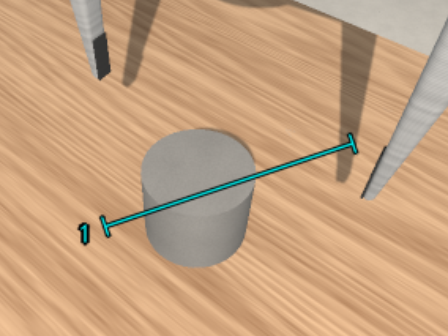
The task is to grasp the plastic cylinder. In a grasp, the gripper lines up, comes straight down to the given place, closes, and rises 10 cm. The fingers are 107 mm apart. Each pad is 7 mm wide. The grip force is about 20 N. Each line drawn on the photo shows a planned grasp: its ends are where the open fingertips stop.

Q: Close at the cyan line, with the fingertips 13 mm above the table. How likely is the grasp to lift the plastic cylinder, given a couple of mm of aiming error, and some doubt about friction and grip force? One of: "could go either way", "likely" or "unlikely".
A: likely
